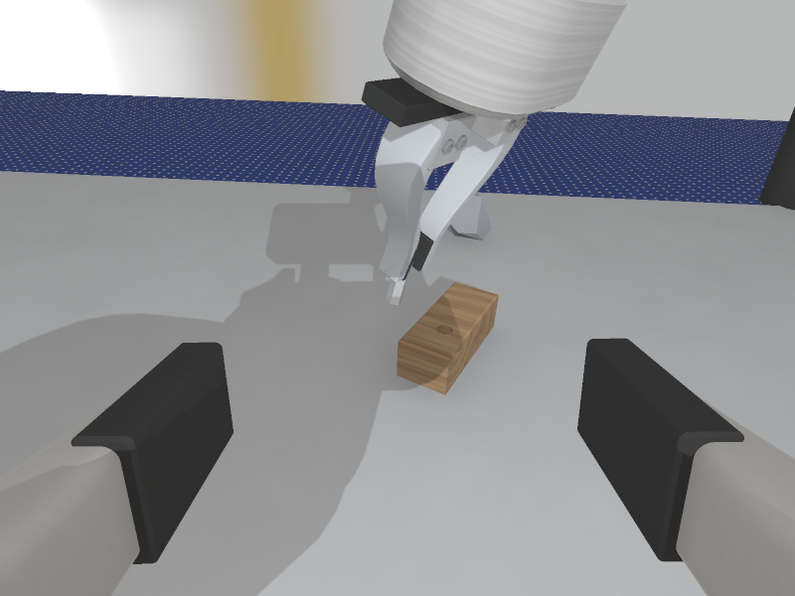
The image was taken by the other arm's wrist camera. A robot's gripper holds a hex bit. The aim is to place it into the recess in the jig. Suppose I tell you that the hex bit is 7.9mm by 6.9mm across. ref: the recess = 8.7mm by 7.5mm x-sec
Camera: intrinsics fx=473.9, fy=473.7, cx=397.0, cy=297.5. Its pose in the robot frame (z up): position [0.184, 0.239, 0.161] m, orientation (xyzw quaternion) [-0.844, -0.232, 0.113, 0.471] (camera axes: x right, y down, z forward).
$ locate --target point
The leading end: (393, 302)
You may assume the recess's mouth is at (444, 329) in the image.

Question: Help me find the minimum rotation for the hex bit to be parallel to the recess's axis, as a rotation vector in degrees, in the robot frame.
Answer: [17, -6, 0]
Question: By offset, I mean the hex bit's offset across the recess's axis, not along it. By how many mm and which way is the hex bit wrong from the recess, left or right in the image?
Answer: 26 mm left
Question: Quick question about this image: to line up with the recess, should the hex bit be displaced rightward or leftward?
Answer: It should be displaced rightward.
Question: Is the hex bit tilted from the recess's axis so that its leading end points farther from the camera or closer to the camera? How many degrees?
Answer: Closer, 13°
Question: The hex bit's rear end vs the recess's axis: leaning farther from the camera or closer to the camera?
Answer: Farther
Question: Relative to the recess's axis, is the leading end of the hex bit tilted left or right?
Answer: Left
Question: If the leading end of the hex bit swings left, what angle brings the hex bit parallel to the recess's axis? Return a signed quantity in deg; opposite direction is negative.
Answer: -12
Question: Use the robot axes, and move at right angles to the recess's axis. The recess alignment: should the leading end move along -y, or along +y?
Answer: +y
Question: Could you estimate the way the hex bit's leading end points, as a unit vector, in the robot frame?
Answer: [-0.10, -0.28, -0.95]
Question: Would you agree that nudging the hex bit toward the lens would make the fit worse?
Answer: Yes
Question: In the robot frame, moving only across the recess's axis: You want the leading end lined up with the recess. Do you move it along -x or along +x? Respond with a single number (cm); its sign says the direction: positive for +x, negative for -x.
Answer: 2.2
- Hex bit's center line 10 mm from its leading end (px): (398, 283)
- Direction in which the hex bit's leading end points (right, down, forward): [-0.25, 0.91, 0.34]
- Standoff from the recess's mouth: 1.6 cm
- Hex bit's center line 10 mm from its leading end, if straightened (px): (393, 284)
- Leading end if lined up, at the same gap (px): (447, 302)
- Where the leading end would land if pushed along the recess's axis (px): (392, 329)
